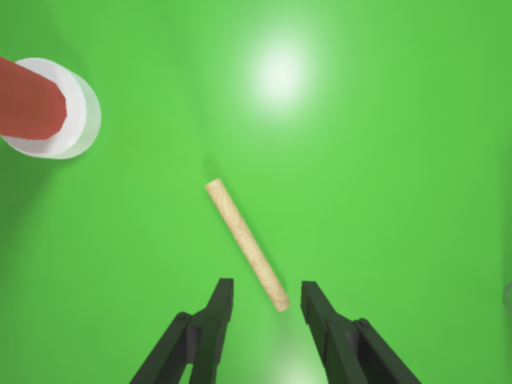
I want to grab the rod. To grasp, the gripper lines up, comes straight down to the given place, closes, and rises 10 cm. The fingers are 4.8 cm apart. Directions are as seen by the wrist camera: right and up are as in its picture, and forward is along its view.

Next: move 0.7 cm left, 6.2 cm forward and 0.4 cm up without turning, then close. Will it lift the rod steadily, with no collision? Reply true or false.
true

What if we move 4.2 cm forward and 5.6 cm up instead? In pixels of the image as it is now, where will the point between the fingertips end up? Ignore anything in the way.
(264, 209)
